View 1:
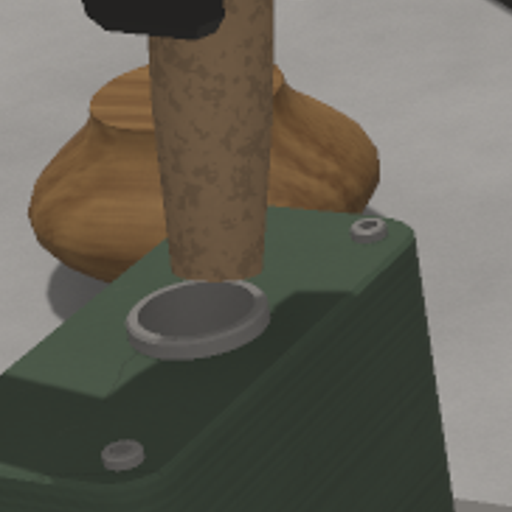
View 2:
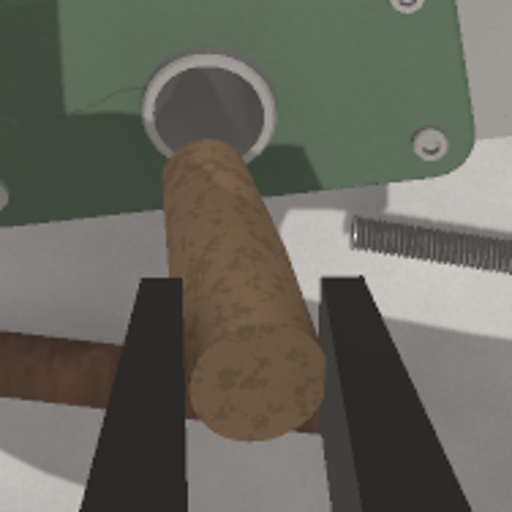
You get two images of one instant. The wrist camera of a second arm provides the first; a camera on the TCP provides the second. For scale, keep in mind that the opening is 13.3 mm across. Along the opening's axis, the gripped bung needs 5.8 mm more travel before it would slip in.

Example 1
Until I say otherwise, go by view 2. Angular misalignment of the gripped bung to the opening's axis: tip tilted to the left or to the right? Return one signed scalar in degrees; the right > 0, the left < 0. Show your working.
Tip at (204, 176)
30 mm back along its center line: (249, 344)
If it were straight, that would be at (184, 346)
The difference has a component of 64.3 px to the right
At about 10.05 px/mm, that's 64.3 / 10.05 = 6.4 mm
Its back end leans asin(6.4 / 30) = 12° that way, so its tip points to the left
=> -12
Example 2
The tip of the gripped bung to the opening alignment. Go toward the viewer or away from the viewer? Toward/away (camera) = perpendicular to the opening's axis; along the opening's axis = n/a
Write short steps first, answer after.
View 2: tip at (204, 176), opening at (208, 115)
View 1: tip at (217, 269), opening at (196, 308)
Let g be the gap along the axis, d the offset away from view 2's camera, and s the offset to the right in view 2
s ≈ 0.3 mm
In view 2 it looks 6.9 mm out along the axis: 0.52 g + 0.86 d = 6.9
In view 1 it looks 3.8 mm out along the axis: 0.9 g - 0.34 d + 0.26 s = 3.8
Solving: g = 5.8 mm, d = 4.5 mm
=> Toward
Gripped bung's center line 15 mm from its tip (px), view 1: (213, 134)
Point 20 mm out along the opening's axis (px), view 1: (163, 142)
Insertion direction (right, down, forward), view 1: [0.12, 0.83, 0.55]
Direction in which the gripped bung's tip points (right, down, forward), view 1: [-0.01, 0.92, 0.40]
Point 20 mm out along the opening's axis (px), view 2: (197, 213)
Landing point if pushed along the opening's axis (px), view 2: (207, 149)
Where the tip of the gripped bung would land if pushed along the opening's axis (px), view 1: (226, 316)
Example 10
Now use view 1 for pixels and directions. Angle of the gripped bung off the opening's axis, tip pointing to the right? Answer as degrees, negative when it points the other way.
-9
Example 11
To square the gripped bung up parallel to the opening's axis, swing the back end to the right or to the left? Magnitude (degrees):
9 degrees left
